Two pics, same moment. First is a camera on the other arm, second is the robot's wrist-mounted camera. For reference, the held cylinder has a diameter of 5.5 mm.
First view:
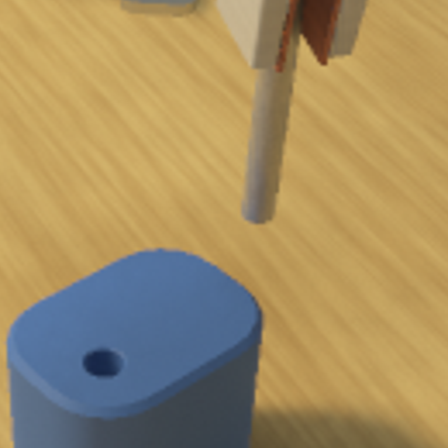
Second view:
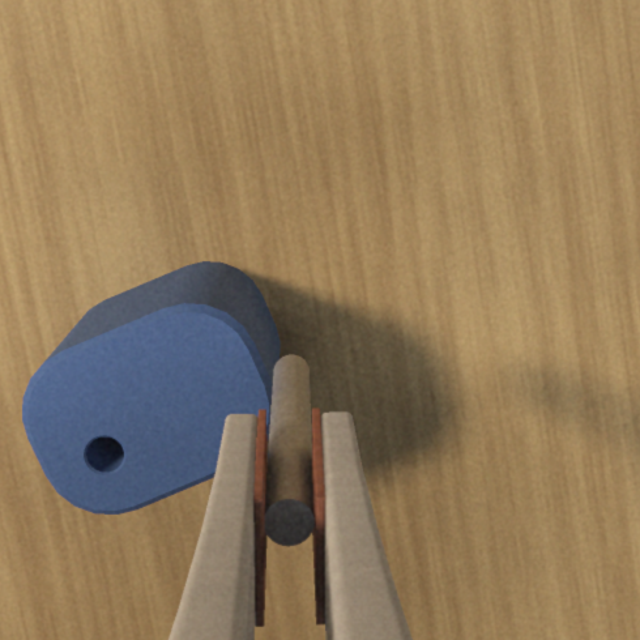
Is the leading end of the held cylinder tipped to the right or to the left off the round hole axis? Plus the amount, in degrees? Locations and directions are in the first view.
Left, 1 degree
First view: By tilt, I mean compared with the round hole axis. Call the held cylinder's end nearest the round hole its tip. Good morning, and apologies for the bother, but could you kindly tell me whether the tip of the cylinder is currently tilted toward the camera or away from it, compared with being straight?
Away
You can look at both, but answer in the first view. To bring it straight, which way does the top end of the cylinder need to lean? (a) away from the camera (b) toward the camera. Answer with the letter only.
a
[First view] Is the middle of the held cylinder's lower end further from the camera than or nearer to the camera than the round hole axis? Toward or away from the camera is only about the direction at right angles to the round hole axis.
Further
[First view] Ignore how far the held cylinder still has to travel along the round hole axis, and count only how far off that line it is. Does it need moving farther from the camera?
No.
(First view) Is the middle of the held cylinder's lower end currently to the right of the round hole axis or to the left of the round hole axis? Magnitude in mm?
Right, 22.6 mm
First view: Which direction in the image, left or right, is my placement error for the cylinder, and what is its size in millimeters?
Right, 22.6 mm
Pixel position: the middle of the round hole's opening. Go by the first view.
[104, 362]
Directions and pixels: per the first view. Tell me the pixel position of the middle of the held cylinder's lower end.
[257, 212]
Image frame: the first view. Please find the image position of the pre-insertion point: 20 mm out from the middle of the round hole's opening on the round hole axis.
[104, 260]
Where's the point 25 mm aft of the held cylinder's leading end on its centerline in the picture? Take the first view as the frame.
[274, 81]
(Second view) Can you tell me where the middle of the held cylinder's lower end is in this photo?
[291, 371]
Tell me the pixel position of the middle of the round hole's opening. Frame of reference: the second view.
[104, 455]
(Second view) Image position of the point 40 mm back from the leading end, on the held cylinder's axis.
[289, 485]
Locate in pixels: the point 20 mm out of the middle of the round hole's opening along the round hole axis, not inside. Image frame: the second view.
[79, 505]
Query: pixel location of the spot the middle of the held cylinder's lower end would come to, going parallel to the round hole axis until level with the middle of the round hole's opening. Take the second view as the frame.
[291, 354]
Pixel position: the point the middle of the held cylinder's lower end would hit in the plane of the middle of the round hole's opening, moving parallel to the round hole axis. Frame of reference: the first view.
[253, 258]
